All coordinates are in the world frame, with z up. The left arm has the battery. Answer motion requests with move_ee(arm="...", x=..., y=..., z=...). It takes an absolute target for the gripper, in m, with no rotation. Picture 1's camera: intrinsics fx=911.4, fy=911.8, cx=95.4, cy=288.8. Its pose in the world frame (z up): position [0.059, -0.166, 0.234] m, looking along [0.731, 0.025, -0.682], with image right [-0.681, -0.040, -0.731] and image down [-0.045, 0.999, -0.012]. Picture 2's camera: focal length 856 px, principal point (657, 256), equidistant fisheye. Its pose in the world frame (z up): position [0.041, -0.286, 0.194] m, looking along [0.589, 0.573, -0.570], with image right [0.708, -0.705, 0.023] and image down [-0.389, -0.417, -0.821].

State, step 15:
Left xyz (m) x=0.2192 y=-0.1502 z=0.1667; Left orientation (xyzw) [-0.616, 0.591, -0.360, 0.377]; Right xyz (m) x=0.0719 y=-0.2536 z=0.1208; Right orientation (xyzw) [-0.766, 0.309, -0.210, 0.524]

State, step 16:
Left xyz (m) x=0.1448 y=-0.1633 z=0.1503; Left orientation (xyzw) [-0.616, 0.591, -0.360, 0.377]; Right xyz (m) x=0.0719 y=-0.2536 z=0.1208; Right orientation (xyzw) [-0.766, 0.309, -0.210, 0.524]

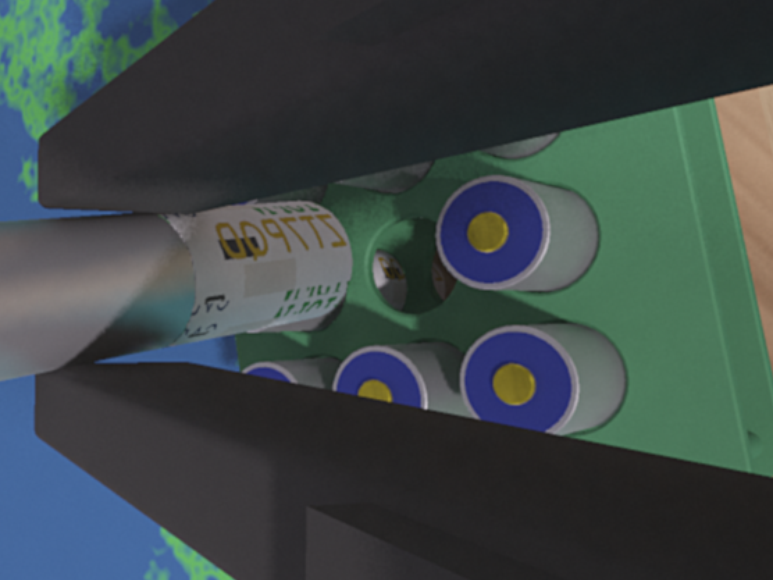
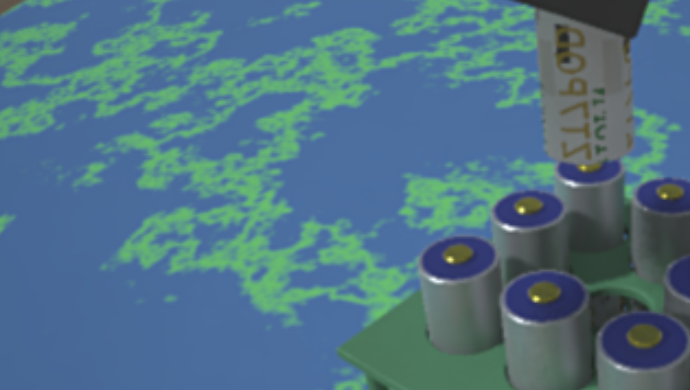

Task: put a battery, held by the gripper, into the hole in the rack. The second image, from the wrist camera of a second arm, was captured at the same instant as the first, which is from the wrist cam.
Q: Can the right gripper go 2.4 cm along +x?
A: move_ee(arm="right", x=0.0959, y=-0.2536, z=0.1208)

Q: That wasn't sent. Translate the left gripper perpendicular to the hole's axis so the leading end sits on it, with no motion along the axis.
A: move_ee(arm="left", x=0.1507, y=-0.1636, z=0.1503)

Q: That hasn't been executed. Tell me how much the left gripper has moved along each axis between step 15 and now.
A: x=-0.0744 y=-0.0131 z=-0.0164
